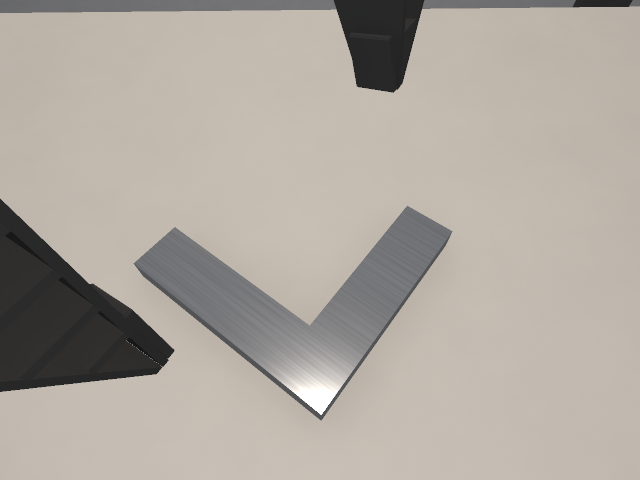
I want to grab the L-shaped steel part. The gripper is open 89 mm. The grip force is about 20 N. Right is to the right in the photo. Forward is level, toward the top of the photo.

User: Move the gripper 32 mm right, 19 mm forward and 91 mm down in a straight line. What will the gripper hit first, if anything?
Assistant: Nothing
